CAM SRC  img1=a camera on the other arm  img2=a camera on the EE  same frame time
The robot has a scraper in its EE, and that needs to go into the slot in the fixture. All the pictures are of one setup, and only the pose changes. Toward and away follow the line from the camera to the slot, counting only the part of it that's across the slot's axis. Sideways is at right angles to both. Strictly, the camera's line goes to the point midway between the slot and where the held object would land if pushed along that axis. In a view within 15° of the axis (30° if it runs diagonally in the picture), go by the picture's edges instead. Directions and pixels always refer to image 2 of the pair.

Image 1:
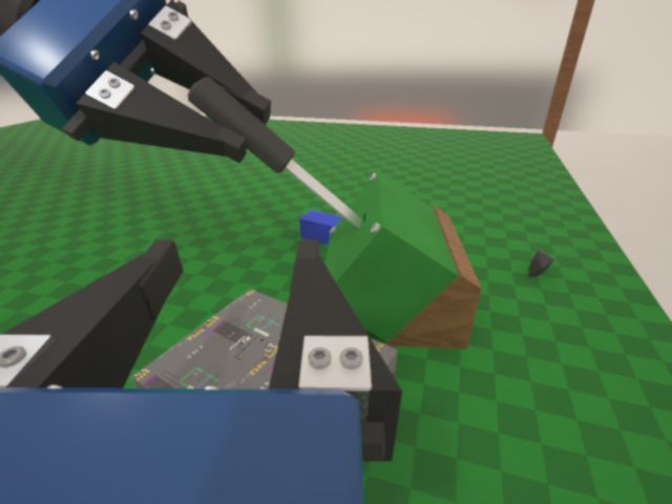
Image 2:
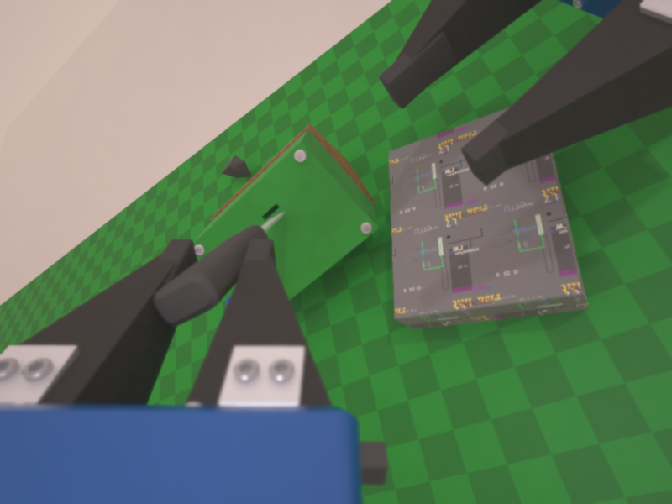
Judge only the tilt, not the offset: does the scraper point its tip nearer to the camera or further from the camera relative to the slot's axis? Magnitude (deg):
Further, 3°
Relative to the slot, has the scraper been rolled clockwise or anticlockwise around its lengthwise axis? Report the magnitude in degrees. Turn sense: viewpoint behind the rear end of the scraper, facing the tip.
Clockwise, 13°
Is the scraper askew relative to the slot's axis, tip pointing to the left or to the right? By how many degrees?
Right, 7°
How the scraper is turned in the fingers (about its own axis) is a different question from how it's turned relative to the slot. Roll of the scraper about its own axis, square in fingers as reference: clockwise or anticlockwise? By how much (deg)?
Anticlockwise, 29°
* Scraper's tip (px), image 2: [279, 214]
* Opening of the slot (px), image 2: [270, 211]

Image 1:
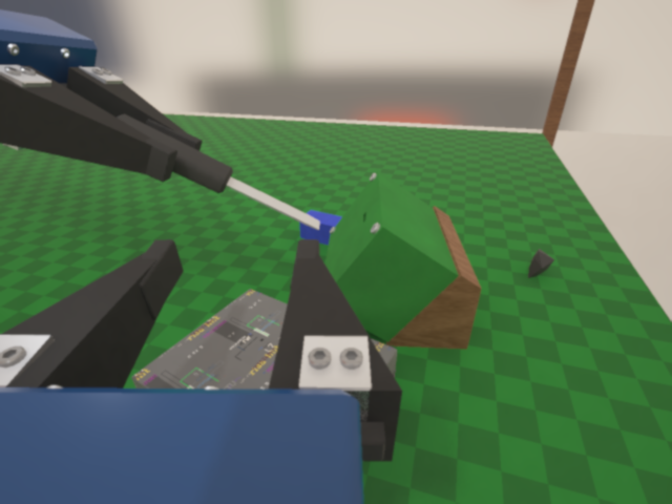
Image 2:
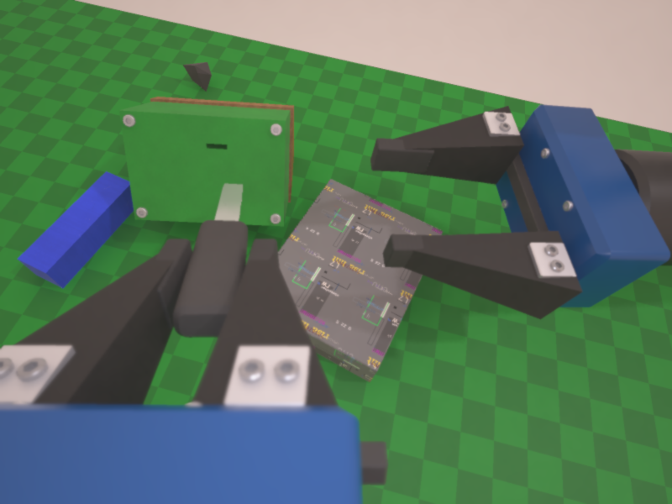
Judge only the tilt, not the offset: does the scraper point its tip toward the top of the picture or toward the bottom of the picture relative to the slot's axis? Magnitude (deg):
Up, 4°
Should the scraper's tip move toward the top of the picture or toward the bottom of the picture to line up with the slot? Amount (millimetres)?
Up, 17.4 mm
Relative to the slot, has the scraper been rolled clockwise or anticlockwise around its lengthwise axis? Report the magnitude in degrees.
Clockwise, 2°
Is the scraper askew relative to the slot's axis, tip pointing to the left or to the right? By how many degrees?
Left, 6°
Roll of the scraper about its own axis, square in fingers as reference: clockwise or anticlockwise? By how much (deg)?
Clockwise, 7°
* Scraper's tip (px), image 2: [233, 184]
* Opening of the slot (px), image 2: [216, 146]

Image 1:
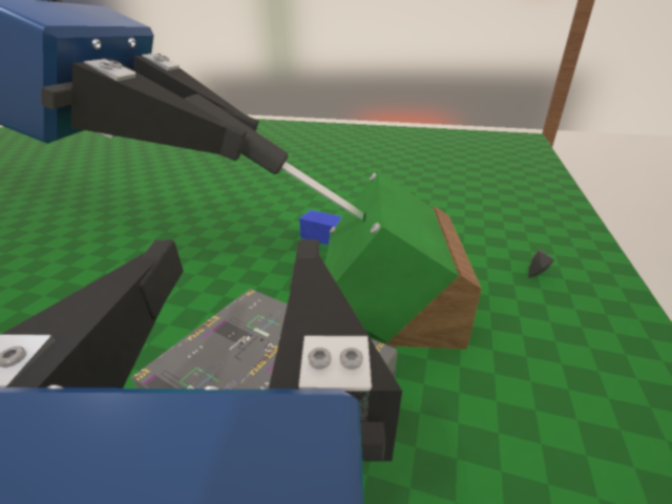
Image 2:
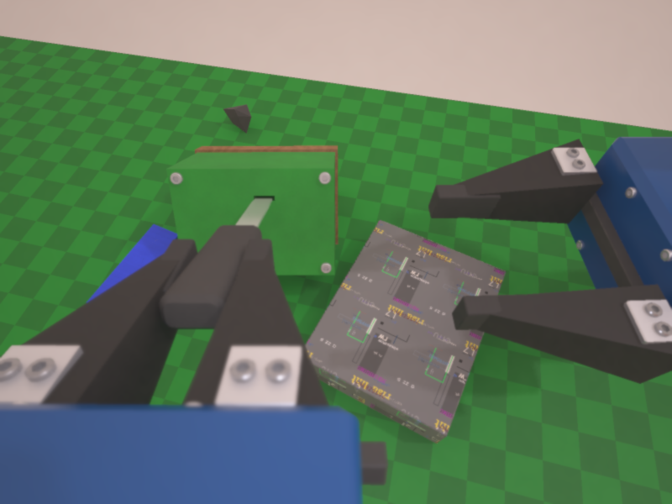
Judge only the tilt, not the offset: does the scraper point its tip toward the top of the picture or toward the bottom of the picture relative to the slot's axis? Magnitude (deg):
0°
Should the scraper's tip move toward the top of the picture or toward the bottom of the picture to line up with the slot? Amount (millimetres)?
0.0 mm
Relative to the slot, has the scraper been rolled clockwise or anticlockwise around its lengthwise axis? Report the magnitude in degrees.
0°
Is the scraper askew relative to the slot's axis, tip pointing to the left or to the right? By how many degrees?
0°
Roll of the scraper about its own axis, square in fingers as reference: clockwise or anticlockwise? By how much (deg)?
0°
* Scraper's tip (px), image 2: [263, 199]
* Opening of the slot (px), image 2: [264, 198]

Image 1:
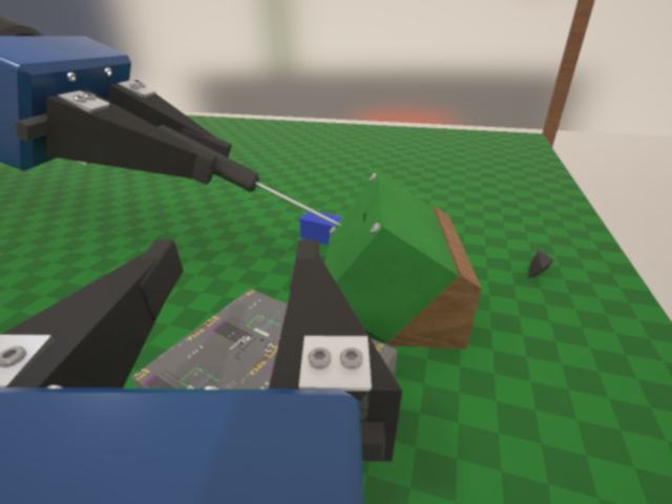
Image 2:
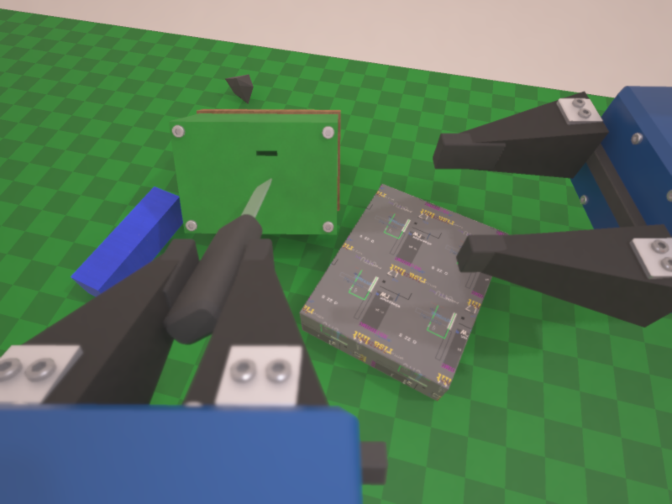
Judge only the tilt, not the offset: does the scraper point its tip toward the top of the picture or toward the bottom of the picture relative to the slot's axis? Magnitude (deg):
Up, 6°
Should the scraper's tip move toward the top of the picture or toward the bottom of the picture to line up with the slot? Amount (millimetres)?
Up, 15.3 mm
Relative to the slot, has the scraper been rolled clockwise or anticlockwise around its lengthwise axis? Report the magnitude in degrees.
Anticlockwise, 32°
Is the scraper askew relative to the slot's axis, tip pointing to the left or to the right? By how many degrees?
Right, 1°
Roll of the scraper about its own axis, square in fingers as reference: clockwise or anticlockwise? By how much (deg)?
Anticlockwise, 32°
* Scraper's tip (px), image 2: [264, 183]
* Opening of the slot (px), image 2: [266, 153]

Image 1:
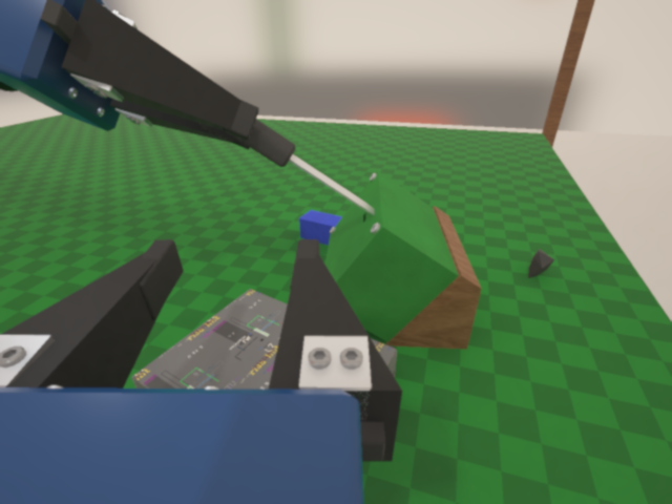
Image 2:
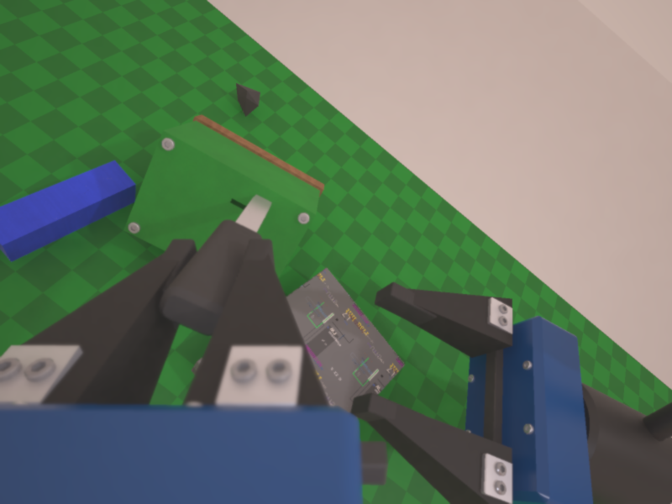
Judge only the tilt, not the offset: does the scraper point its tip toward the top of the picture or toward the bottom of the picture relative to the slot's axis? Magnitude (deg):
0°
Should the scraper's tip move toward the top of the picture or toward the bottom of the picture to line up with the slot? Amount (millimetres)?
Down, 4.2 mm
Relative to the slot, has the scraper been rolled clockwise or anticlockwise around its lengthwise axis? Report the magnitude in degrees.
Anticlockwise, 2°
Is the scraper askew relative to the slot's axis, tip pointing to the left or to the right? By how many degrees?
0°
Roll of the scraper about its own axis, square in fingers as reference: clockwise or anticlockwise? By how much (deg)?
Clockwise, 29°
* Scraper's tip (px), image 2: [263, 198]
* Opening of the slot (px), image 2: [240, 205]

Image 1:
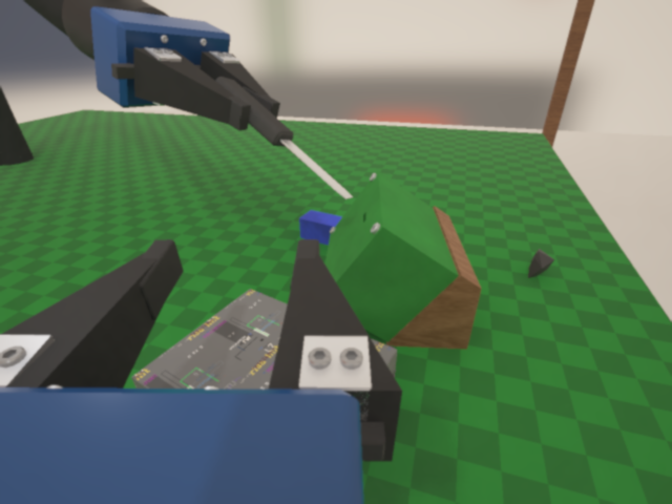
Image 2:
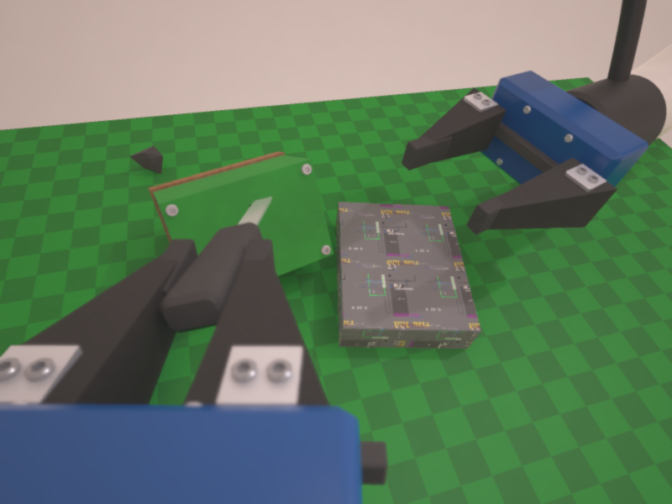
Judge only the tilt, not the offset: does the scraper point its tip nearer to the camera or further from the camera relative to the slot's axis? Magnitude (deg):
Further, 20°
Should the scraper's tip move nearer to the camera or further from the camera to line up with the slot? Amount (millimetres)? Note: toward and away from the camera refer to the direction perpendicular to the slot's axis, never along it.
Further, 4.0 mm
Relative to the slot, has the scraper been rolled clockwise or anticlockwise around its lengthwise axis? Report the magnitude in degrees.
Anticlockwise, 2°
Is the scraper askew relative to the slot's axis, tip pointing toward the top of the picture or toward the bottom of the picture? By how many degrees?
Up, 19°
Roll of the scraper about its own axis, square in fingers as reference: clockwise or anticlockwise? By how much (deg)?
Anticlockwise, 13°
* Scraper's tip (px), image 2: [263, 199]
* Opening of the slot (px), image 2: [259, 204]
